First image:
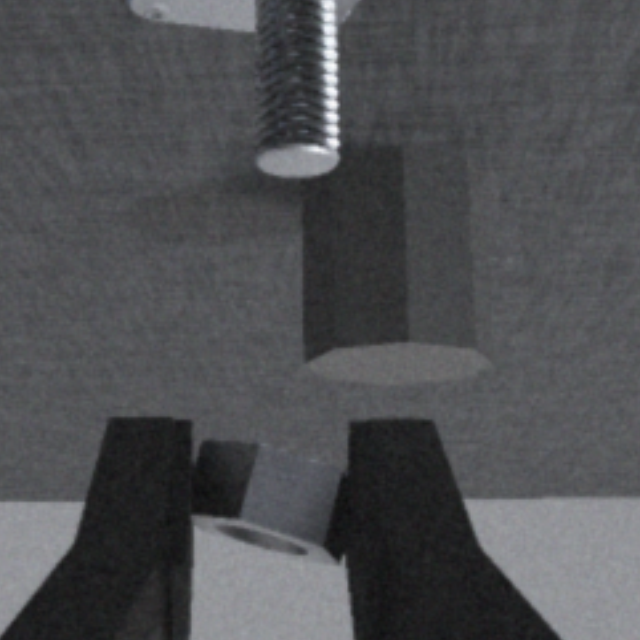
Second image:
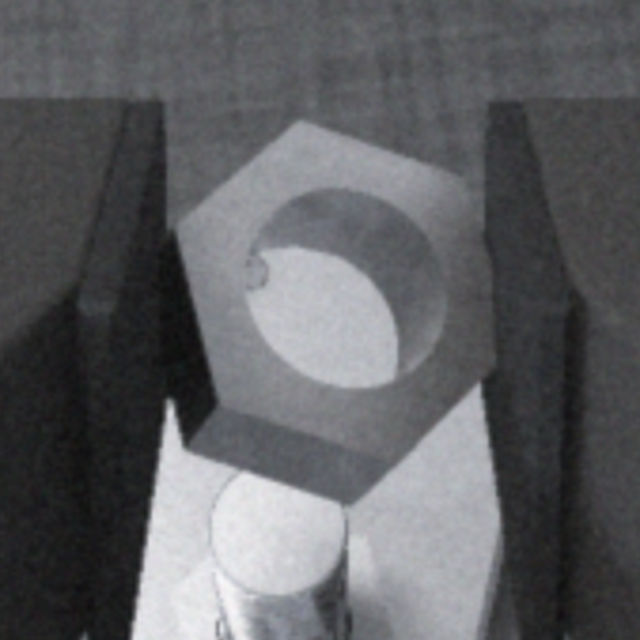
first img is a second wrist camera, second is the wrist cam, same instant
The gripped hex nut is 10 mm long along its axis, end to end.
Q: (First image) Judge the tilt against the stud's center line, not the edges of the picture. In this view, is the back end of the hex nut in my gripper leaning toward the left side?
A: Yes
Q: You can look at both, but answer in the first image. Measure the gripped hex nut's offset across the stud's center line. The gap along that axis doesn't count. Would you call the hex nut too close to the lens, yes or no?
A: Yes
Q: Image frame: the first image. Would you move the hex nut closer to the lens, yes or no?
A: No
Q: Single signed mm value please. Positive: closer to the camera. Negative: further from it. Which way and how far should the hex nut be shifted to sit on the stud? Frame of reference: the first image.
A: -1
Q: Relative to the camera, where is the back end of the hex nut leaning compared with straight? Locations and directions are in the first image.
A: Toward the camera
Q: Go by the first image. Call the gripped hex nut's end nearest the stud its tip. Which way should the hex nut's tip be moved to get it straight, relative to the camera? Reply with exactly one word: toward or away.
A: toward
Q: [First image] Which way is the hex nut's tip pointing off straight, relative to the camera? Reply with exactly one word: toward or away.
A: away
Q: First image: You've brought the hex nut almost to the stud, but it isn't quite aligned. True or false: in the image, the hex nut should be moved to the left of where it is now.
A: False
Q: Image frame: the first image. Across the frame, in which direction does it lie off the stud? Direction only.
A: left
